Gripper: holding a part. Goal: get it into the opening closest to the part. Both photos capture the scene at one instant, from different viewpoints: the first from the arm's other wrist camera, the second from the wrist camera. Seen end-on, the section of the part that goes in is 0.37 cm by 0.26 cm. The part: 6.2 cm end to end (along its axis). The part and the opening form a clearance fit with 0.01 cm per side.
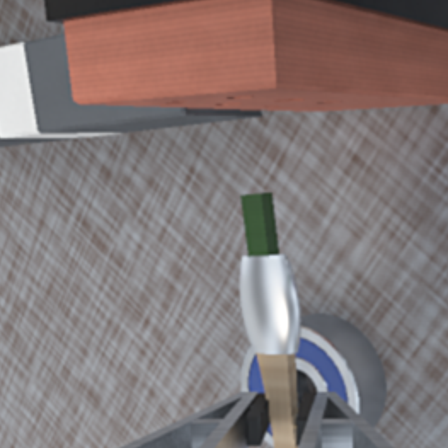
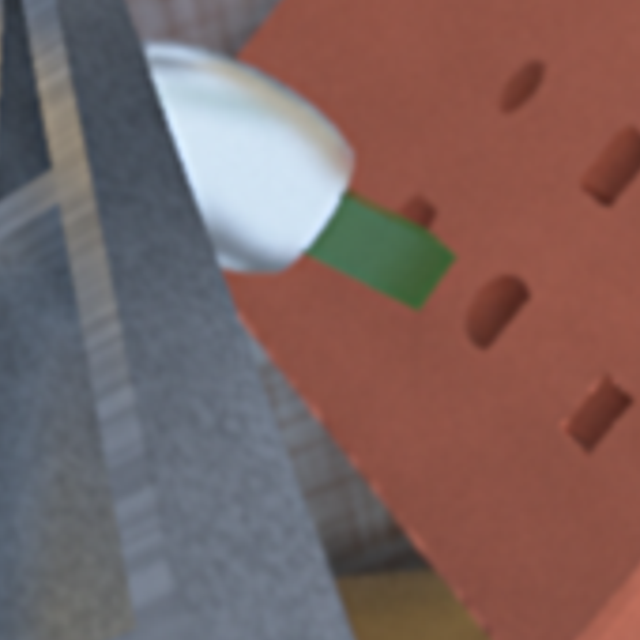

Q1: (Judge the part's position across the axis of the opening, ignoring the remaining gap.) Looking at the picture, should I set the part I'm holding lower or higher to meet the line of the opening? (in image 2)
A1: lower
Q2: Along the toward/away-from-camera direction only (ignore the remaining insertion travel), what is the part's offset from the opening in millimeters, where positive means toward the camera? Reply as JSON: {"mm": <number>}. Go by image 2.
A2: {"mm": -3.2}
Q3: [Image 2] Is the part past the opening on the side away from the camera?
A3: Yes
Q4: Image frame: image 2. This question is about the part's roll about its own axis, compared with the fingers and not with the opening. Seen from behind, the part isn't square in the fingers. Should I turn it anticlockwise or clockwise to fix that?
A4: clockwise
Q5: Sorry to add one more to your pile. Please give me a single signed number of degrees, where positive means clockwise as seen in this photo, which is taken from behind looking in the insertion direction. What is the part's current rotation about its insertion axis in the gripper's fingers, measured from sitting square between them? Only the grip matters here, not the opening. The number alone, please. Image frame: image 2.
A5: -32
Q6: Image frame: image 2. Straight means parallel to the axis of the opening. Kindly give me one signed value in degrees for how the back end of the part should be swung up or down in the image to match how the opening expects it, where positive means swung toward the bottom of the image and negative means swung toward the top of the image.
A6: -4°
